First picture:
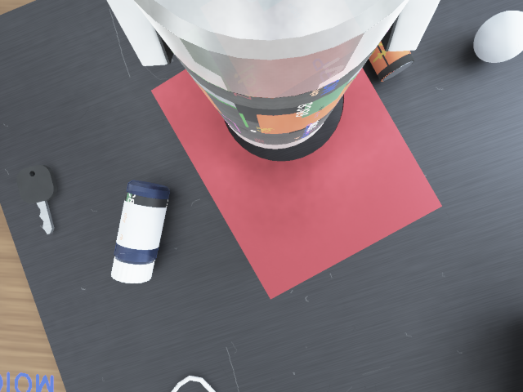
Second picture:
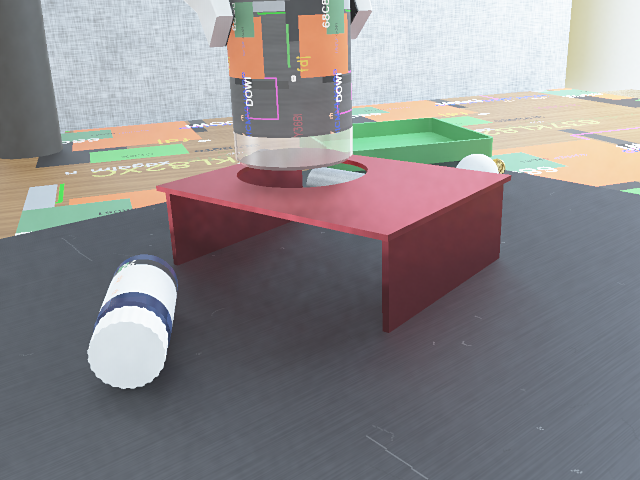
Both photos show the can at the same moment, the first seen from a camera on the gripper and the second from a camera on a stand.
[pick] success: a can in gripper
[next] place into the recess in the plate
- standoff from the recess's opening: 6.6 mm
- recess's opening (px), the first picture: (281, 99)
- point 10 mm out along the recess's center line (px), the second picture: (301, 151)
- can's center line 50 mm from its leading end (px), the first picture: (274, 41)
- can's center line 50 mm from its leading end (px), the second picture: (289, 54)

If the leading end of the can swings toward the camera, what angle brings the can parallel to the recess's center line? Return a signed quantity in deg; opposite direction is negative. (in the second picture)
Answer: 0
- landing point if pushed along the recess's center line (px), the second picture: (295, 171)
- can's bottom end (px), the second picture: (294, 158)
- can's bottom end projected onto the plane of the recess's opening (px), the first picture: (275, 96)
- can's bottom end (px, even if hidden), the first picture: (275, 92)
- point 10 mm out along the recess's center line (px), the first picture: (281, 93)
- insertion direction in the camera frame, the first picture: [0.06, -0.03, 1.00]
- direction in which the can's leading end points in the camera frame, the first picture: [0.06, -0.02, 1.00]
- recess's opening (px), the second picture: (302, 171)
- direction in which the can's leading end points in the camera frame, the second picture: [0.03, 0.95, 0.32]

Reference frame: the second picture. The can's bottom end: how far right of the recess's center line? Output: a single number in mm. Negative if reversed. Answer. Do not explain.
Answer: -3.6

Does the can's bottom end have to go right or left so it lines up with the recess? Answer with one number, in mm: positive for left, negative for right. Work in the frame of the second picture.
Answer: -3.6

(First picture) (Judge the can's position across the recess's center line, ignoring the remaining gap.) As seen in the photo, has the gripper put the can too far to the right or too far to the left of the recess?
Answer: It has put it too far to the left.

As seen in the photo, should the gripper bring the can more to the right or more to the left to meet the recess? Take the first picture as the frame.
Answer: It should bring it more to the right.

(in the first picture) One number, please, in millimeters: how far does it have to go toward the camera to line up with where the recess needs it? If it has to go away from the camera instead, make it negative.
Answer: +1.8 mm
